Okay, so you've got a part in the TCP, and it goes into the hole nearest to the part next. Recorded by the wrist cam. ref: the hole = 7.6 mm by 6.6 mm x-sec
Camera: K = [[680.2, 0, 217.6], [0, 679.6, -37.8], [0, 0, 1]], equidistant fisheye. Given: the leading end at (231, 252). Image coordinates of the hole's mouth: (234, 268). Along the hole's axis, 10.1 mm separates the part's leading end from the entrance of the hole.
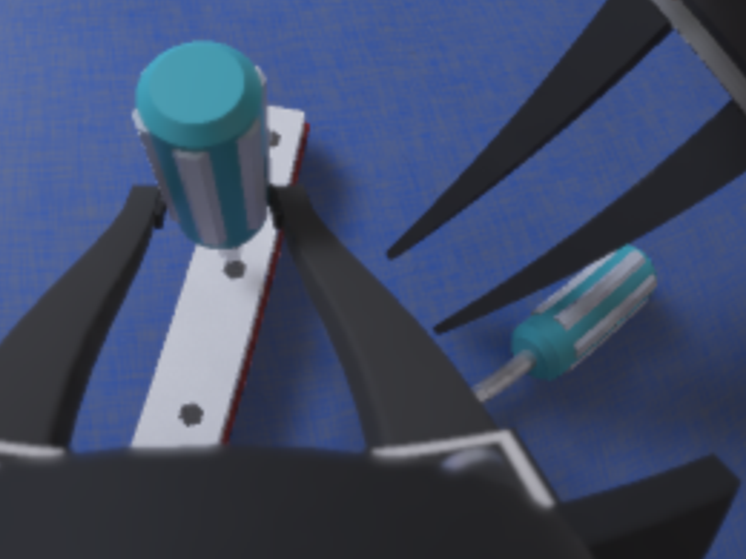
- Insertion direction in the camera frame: [0.09, 0.69, 0.72]
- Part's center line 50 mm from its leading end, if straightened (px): (215, 178)
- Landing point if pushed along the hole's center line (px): (233, 263)
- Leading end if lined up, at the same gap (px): (232, 258)

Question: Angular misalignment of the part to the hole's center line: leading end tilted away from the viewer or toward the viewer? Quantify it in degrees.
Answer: 0°

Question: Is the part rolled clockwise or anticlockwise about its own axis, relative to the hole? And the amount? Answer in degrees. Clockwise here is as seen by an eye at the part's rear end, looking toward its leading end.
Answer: Hard to tell from this view: somewhere between 12° clockwise and 18° anticlockwise. I'd look again from closer, or from another side.

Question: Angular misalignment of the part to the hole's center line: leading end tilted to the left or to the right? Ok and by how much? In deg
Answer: 0°
